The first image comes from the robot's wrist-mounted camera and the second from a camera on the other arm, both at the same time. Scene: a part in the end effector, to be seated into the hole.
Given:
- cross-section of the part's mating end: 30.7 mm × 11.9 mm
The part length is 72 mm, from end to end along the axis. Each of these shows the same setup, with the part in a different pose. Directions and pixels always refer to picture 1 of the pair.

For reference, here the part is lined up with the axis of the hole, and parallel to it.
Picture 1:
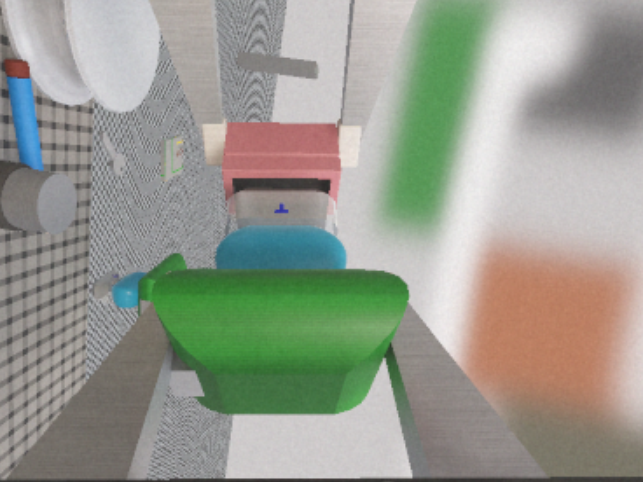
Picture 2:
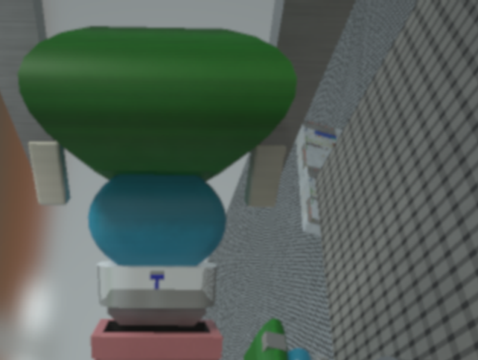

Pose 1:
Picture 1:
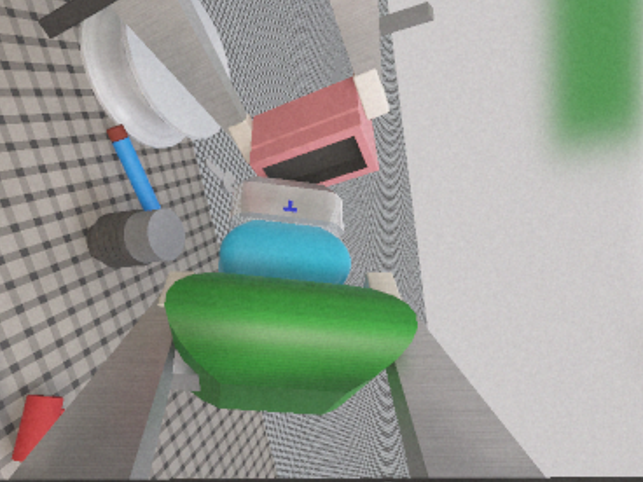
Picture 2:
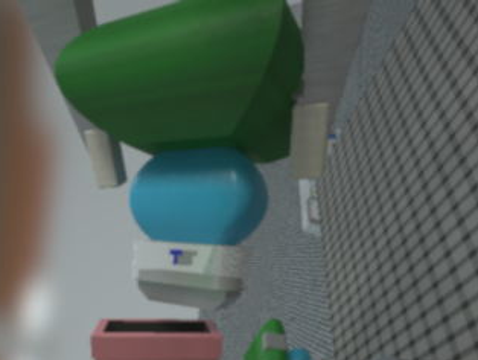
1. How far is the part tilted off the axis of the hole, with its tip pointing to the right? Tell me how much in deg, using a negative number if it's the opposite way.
+2
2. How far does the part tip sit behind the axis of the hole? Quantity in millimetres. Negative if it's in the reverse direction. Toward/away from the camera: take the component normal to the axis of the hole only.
+2.0
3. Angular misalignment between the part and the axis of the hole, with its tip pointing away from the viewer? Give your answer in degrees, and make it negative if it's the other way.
-5
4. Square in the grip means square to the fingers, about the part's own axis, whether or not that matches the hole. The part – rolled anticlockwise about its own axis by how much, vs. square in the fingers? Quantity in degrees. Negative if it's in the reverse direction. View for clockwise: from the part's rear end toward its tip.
-7
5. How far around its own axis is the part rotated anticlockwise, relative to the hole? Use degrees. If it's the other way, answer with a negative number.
-34
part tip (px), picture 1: (287, 188)

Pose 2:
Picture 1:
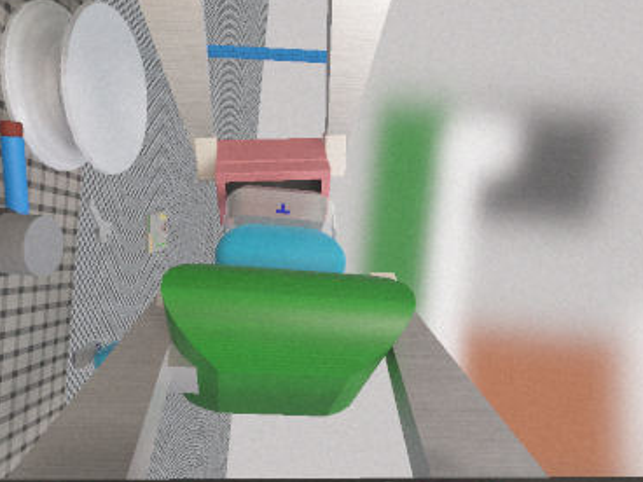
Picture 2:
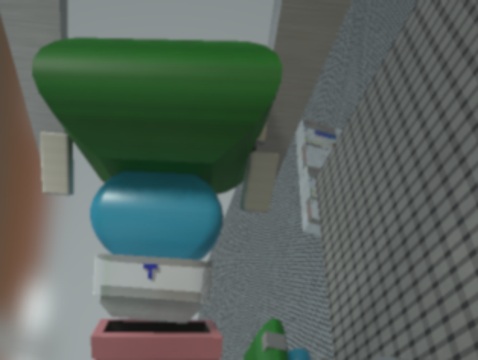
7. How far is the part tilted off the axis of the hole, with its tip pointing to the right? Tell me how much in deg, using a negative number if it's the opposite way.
+5
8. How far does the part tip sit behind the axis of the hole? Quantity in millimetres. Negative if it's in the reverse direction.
-2.1
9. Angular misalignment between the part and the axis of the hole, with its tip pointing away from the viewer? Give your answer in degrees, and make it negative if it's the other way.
-12
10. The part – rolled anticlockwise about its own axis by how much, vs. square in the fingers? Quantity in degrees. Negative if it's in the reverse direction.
-6
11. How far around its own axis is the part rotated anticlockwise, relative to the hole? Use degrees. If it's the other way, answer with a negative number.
-6
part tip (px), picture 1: (280, 197)

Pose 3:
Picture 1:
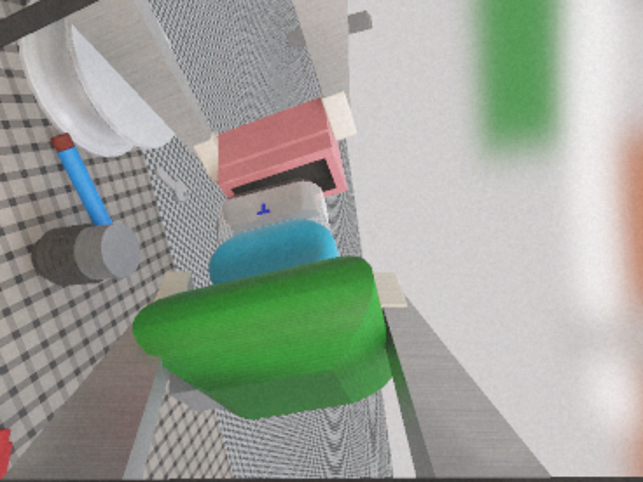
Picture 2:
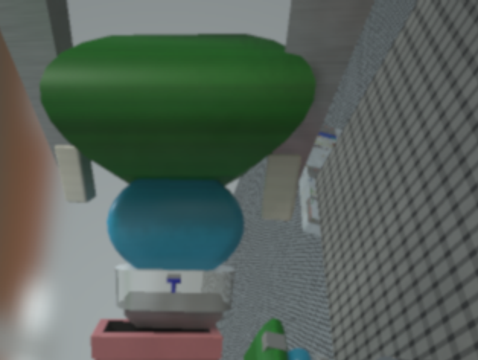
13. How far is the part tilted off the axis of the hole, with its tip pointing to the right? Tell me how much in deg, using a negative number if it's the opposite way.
0
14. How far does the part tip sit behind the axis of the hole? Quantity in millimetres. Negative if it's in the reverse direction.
+2.0
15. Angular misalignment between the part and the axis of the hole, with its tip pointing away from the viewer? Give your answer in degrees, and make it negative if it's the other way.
0
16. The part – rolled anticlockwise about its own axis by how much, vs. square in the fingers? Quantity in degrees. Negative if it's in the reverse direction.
+17
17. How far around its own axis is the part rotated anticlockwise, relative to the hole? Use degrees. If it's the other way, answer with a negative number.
-4
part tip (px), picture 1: (270, 195)

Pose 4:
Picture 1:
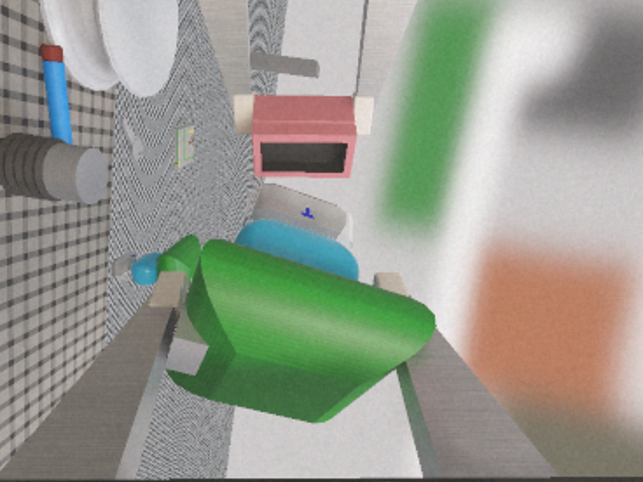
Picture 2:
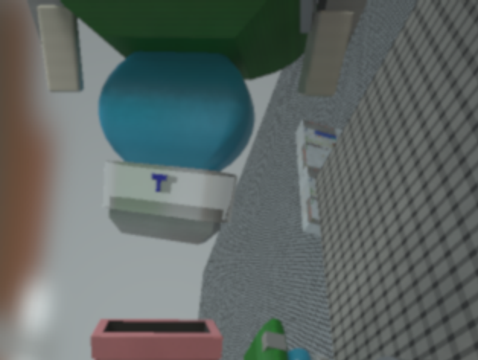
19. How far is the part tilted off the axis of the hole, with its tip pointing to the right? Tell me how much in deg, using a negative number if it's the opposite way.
+5
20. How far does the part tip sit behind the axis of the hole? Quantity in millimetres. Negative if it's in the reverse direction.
-3.1
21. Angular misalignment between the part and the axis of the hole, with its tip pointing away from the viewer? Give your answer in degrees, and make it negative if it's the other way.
+4
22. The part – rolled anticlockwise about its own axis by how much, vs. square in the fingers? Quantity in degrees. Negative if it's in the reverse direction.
-19
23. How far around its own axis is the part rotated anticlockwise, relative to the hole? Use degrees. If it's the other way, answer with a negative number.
-19
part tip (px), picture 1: (300, 202)
